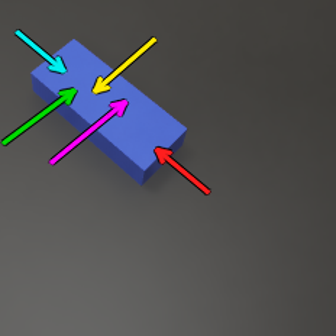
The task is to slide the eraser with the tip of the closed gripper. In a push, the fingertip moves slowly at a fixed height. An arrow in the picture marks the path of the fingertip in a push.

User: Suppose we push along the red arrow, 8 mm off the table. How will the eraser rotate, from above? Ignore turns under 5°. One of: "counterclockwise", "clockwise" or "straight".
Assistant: straight
